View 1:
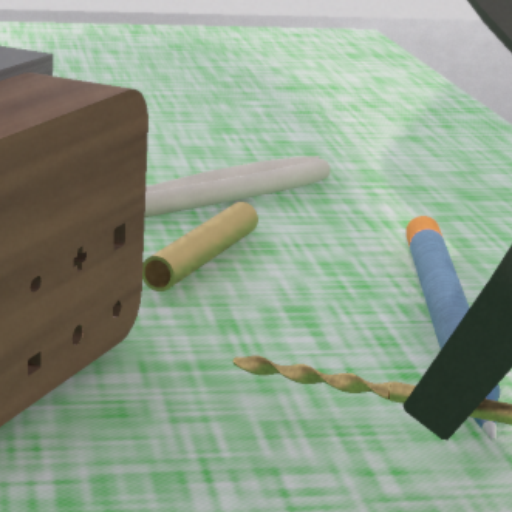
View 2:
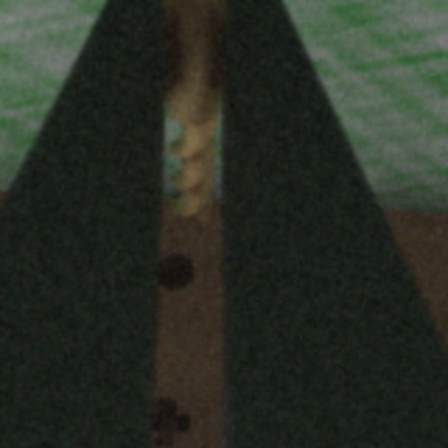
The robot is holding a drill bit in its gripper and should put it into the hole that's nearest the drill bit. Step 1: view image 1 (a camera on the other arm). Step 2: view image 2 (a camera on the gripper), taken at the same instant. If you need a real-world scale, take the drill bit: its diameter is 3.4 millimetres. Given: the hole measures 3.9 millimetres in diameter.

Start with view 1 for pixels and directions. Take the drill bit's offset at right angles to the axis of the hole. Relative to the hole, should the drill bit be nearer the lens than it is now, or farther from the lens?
Farther
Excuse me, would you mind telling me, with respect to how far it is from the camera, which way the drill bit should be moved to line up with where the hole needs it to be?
Farther from the camera
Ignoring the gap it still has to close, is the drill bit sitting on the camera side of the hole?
Yes
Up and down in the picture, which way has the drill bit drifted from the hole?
Up
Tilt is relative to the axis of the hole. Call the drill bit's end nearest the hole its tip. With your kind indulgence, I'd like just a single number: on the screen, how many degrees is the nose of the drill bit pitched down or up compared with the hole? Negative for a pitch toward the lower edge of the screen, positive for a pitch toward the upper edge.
-2°
